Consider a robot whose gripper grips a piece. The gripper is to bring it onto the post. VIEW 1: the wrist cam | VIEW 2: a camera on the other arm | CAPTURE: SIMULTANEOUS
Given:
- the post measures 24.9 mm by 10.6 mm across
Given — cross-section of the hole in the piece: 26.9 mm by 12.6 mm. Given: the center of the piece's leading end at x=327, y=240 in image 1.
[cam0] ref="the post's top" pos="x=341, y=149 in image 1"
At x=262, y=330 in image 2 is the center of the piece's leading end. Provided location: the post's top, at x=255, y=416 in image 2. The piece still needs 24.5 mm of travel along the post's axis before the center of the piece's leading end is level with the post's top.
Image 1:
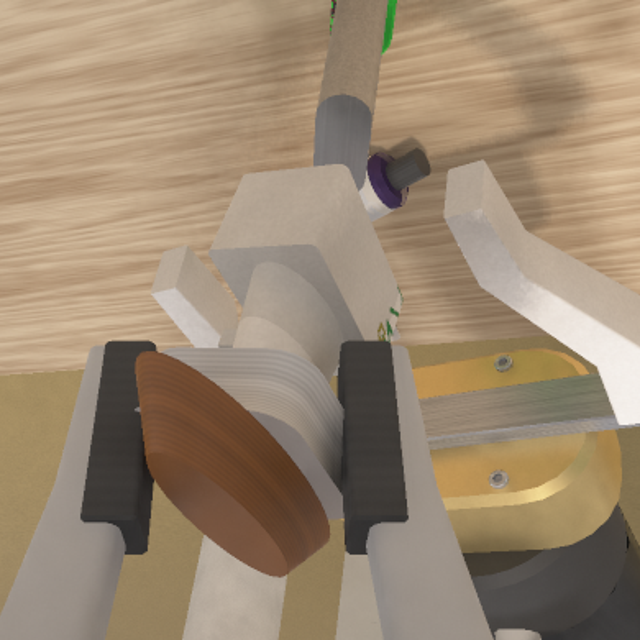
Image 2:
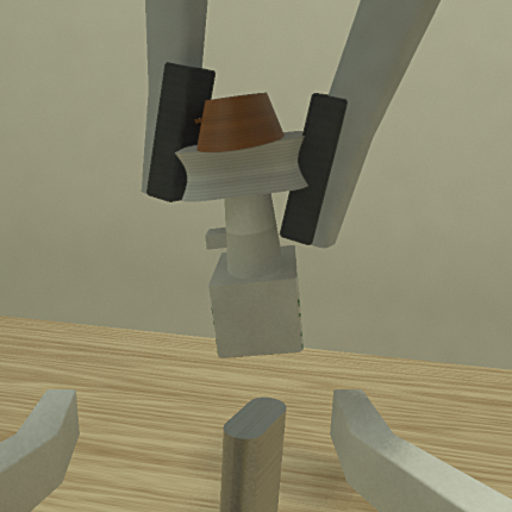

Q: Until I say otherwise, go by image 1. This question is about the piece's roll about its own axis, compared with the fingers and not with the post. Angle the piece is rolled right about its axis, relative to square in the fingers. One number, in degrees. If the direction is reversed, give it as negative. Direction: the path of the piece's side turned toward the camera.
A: -24

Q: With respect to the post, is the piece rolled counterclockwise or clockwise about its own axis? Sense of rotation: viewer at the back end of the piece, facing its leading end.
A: counterclockwise

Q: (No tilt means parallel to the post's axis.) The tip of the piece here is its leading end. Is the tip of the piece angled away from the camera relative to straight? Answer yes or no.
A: no

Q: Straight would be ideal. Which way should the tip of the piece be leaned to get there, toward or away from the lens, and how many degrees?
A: Away from the lens, 3°

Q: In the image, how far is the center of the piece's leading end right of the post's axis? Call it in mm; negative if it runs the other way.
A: 0.0

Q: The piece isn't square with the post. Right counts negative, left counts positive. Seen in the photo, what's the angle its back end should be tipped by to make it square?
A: -9°

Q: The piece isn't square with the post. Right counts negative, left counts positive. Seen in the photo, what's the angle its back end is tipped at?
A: 9°

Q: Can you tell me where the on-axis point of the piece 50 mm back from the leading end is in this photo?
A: x=236, y=486

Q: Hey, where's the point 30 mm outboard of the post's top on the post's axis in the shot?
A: x=323, y=265

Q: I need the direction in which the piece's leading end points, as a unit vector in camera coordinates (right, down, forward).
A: [0.30, -0.83, 0.46]

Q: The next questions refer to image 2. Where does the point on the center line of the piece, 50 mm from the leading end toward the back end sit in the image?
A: x=240, y=124

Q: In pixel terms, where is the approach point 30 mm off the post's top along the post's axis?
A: x=263, y=310

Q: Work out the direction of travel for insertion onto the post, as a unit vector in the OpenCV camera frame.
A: [-0.03, 0.93, 0.36]

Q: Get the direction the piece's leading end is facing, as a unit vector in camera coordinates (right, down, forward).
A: [0.13, 0.94, 0.32]

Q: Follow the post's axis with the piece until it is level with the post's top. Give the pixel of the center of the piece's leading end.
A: x=256, y=416

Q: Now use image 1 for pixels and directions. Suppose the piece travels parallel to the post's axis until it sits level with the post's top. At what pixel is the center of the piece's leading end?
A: x=341, y=147
